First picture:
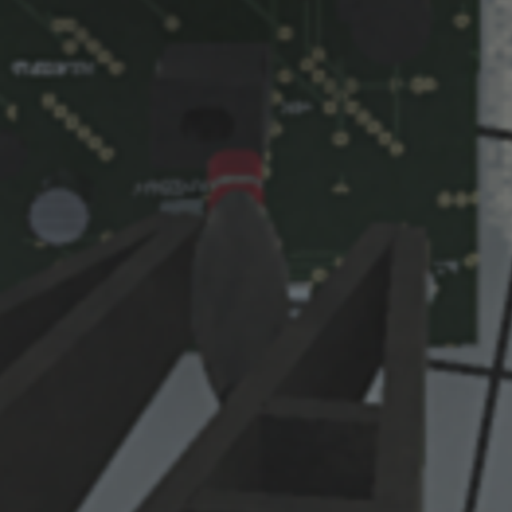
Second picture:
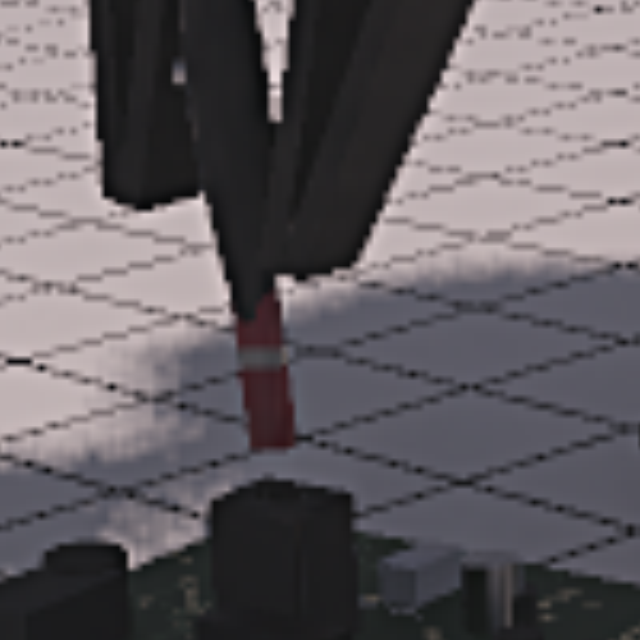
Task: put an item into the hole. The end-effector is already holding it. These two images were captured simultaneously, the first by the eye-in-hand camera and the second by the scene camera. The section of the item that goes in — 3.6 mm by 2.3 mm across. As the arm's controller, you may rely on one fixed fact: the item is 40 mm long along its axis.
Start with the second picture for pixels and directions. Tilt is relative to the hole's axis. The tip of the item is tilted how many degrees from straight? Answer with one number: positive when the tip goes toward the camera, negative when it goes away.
+3.2°

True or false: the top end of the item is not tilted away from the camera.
False

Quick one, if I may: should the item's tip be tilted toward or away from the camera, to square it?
Away

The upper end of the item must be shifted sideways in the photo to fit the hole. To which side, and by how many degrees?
Right, 3.7°

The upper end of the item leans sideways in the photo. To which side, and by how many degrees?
Left, 3.7°

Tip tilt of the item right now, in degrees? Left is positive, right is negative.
-3.7°

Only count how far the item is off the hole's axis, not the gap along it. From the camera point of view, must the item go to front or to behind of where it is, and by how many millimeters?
To front, 3.0 mm

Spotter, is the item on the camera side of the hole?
No
